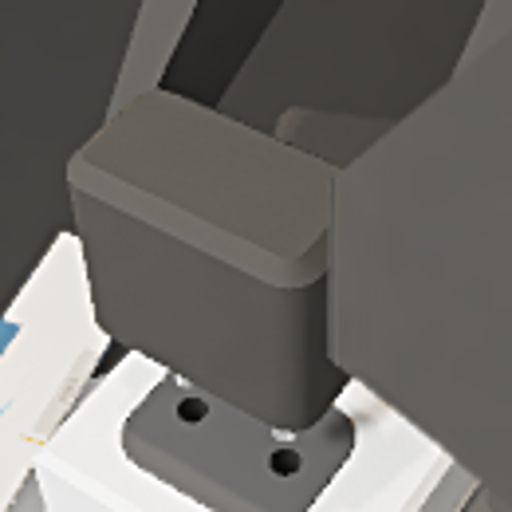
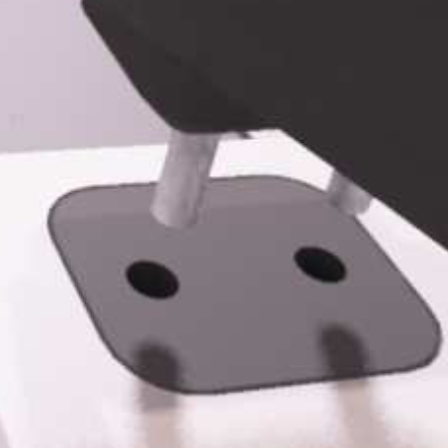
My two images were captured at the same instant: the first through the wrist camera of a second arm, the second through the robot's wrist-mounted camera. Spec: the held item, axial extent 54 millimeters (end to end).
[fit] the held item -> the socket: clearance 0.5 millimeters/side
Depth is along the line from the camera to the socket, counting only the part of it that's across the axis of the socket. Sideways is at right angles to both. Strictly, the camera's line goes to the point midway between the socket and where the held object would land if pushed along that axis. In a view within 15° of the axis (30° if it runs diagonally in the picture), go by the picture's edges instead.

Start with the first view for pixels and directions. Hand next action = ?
It's lined up and straight, so push it straight in.
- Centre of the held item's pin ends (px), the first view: [236, 405]
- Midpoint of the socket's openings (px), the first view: [238, 435]
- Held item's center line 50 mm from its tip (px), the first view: [220, 189]
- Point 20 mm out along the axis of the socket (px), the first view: [232, 363]
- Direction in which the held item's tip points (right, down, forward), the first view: [0.10, 0.65, 0.75]
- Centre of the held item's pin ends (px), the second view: [260, 210]
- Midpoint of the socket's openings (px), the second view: [238, 271]
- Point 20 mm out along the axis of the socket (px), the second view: [290, 112]
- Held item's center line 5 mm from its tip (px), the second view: [274, 170]
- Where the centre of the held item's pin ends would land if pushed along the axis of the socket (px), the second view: [239, 274]
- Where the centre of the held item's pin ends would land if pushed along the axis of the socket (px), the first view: [238, 434]
